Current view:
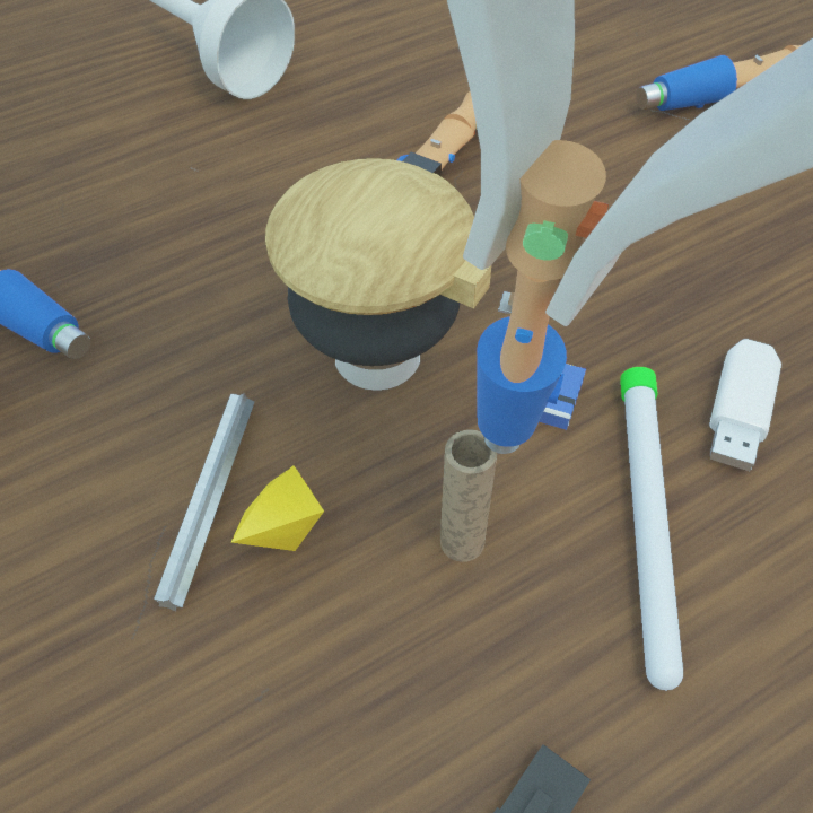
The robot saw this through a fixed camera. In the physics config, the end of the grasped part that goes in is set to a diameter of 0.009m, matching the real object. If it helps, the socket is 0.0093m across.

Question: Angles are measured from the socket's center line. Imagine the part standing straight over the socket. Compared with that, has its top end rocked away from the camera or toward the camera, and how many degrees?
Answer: Toward the camera, 8 degrees.
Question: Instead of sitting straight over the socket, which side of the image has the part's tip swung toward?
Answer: Left
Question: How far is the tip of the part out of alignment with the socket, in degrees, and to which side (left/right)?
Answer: 2 degrees, left
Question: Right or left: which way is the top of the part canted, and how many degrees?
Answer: Right, 2 degrees
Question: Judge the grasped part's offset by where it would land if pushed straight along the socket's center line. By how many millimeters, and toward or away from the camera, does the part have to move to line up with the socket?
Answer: 4 mm toward the camera.
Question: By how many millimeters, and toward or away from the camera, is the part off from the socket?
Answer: 4 mm away from the camera.
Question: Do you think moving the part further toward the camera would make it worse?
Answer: No
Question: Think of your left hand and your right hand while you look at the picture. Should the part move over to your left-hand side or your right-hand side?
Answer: It should move over to the left-hand side.
